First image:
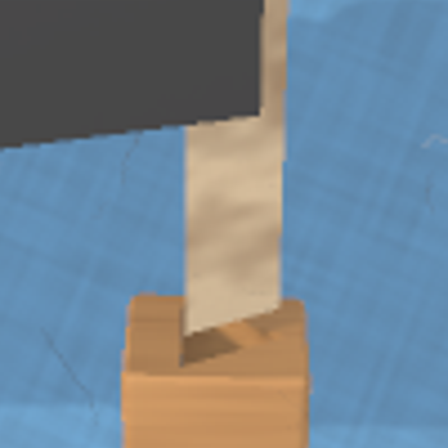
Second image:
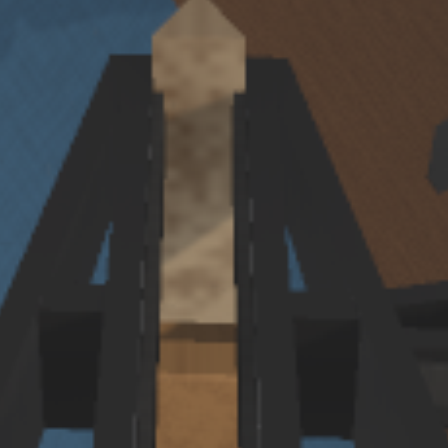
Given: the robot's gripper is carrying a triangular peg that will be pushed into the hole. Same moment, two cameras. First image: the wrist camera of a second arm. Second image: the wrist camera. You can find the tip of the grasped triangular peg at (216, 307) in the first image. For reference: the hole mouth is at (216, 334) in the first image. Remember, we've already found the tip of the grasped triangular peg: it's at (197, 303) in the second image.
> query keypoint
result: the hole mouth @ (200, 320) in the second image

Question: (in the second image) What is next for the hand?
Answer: It's lined up and straight, so guide it straight in.
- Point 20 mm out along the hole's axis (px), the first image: (220, 79)
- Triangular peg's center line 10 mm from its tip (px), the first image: (218, 182)
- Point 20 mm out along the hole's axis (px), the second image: (201, 154)
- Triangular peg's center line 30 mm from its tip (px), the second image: (198, 42)
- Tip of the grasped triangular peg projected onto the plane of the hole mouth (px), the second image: (197, 320)
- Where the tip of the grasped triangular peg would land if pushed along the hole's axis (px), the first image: (216, 332)
